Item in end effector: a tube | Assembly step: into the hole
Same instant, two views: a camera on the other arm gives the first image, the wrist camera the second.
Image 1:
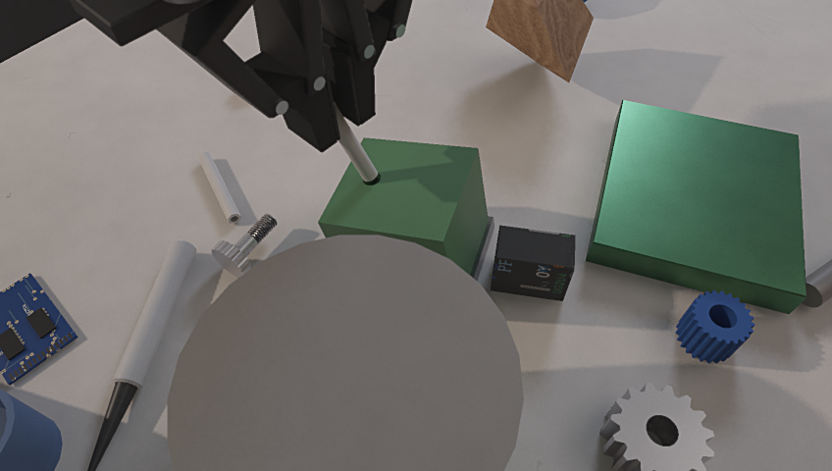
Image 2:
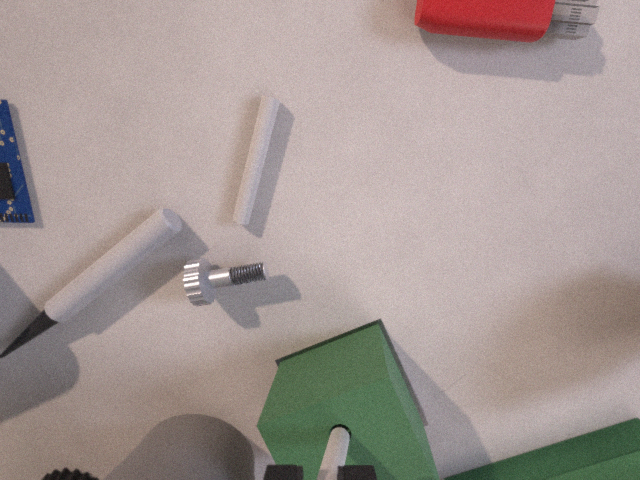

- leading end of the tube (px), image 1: (370, 175)
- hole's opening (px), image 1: (371, 178)
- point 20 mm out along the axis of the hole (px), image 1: (359, 143)
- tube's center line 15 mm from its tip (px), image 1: (353, 149)
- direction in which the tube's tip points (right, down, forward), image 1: [0.39, 0.63, 0.68]
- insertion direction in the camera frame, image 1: [0.19, 0.62, 0.76]
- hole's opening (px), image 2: (340, 434)
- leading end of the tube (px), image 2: (339, 437)
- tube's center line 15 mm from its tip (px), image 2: (333, 461)
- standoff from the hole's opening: 1.8 mm
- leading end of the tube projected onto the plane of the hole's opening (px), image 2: (340, 433)
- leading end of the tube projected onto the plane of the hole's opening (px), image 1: (371, 178)

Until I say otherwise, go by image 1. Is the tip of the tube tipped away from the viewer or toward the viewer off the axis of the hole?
toward

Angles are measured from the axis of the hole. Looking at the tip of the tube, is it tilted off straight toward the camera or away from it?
Toward

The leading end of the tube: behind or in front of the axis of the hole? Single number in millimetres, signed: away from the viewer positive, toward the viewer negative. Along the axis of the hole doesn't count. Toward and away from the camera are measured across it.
0.1

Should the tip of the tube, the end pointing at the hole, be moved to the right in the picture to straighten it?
No

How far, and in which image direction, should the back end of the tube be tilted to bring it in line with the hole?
10° to the right
